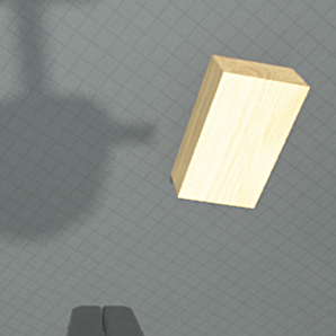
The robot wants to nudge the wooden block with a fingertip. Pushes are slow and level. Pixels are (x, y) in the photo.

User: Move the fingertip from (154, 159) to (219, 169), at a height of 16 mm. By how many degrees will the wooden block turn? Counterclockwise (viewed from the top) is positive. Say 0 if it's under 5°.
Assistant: 29
